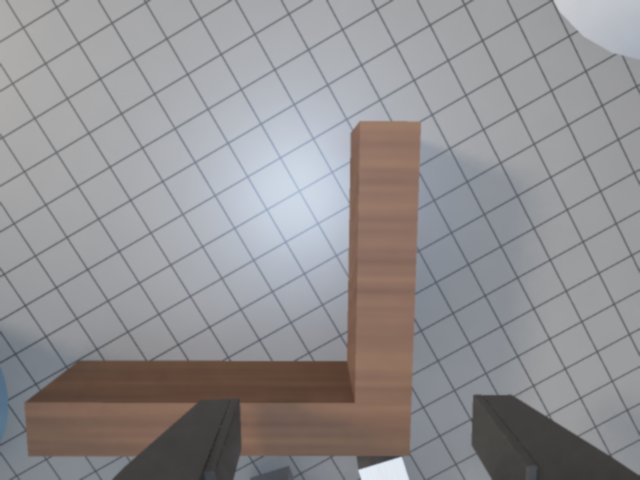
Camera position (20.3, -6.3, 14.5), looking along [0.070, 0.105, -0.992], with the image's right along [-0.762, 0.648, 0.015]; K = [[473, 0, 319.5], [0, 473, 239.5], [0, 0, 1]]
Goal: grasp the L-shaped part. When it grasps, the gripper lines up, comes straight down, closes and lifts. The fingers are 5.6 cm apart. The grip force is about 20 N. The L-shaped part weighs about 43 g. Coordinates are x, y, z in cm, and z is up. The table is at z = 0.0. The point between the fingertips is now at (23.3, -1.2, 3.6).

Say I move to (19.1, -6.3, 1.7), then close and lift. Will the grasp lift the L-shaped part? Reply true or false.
true

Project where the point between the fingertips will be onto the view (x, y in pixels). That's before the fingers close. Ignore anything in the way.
(348, 152)

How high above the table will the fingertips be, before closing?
1.7 cm
